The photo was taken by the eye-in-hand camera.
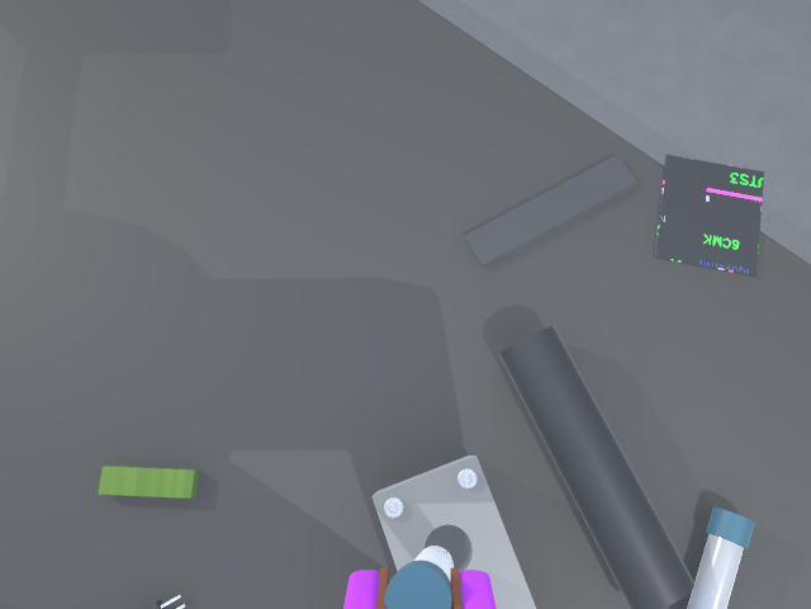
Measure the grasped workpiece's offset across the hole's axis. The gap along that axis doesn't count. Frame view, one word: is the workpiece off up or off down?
down
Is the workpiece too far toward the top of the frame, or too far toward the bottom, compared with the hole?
Too far toward the bottom
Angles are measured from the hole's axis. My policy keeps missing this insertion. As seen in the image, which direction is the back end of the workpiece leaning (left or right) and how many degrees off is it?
Left, 5 degrees
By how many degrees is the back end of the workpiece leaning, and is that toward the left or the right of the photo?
5°, toward the left.
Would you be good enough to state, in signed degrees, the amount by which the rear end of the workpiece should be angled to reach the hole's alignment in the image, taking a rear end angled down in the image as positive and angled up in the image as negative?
+4°
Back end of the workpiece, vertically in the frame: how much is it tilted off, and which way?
4°, up
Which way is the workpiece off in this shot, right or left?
It's off to the left.
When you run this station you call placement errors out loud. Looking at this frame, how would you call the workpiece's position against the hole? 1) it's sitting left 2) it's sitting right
1
